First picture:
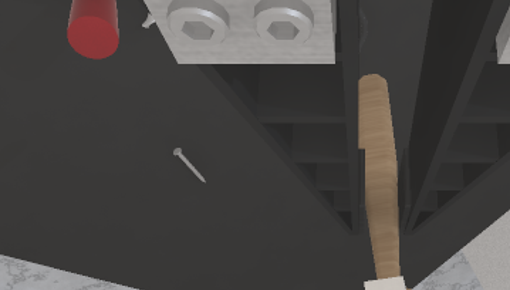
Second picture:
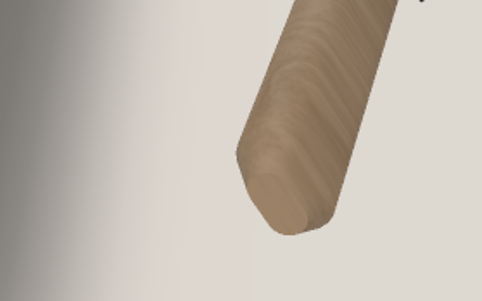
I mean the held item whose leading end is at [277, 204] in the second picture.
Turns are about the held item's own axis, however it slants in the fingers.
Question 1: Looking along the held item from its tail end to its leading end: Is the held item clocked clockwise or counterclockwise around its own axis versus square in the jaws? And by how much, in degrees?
11° counterclockwise
